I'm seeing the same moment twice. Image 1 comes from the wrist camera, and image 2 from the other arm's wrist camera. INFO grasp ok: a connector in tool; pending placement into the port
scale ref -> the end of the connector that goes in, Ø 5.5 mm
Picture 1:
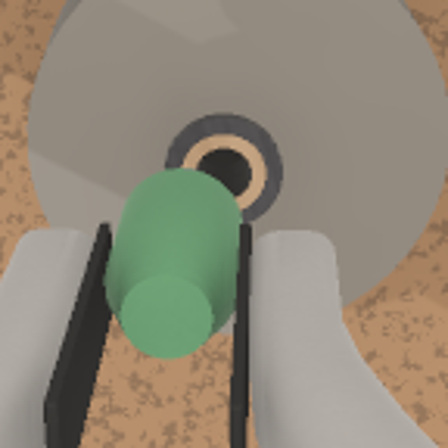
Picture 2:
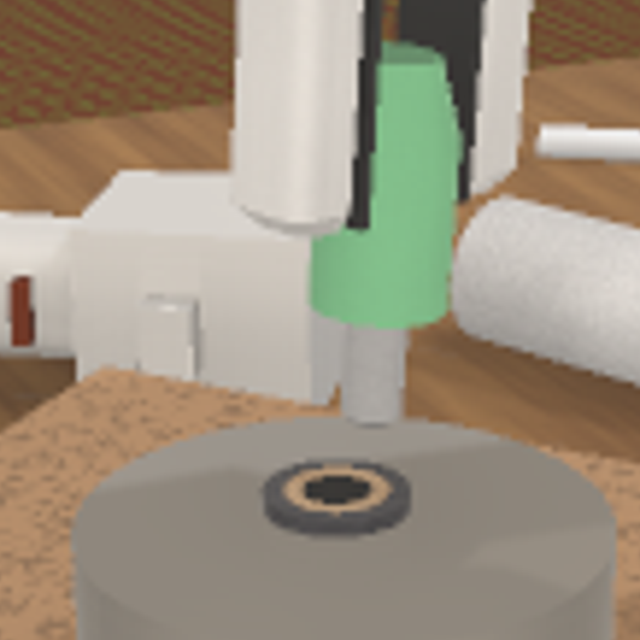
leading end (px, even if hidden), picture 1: (187, 189)
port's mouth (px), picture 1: (223, 174)
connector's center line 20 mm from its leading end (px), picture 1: (176, 260)
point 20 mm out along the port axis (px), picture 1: (227, 246)
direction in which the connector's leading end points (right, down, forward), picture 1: [0.00, -0.19, 0.98]
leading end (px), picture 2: (370, 420)
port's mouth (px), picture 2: (336, 489)
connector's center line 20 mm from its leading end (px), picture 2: (384, 204)
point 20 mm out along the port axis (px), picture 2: (335, 277)
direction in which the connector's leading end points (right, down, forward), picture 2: [-0.11, 0.92, 0.37]
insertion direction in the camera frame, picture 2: [-0.05, 0.92, 0.40]
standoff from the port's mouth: 5.6 mm
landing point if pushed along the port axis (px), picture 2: (370, 477)
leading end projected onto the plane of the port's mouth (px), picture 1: (188, 171)
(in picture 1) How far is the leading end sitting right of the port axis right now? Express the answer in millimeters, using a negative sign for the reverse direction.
-3.9
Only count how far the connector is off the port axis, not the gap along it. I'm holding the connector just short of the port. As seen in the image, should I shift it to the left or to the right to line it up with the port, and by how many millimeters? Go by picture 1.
To the right, 3.9 mm
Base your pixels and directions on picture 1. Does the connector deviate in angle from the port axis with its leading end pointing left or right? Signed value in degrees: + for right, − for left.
3.0
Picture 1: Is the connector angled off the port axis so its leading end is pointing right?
yes
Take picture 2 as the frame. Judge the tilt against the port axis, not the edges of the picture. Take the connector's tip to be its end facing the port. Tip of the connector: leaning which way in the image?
Left
